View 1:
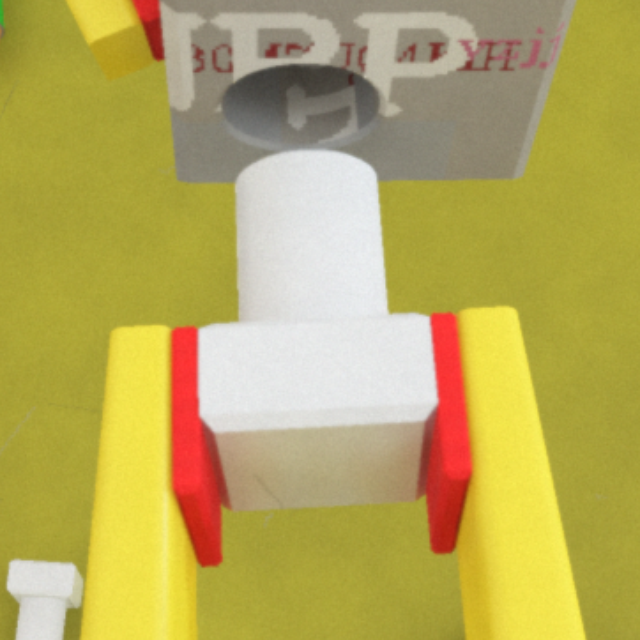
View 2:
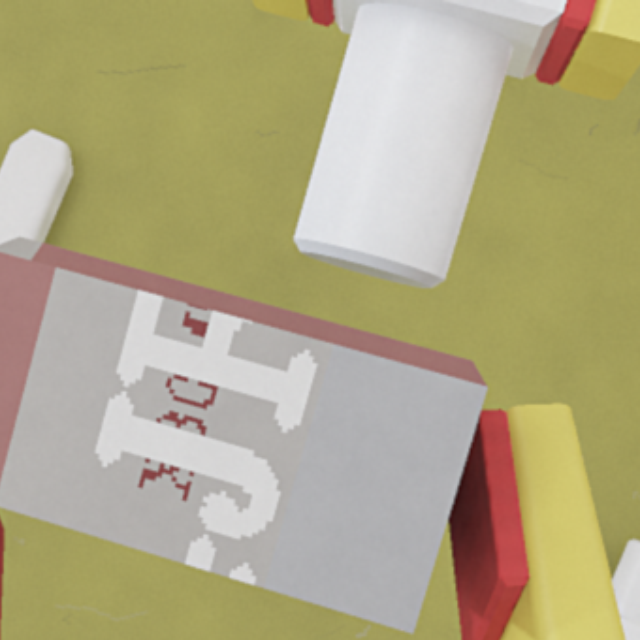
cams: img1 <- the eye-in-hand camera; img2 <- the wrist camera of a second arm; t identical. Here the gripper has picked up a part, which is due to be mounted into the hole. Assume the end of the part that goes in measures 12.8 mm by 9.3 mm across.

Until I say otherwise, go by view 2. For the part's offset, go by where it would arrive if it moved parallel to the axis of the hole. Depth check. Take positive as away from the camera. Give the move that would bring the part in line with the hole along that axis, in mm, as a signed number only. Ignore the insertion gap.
-1.9
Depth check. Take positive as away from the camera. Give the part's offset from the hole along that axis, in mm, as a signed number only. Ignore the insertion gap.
+1.9
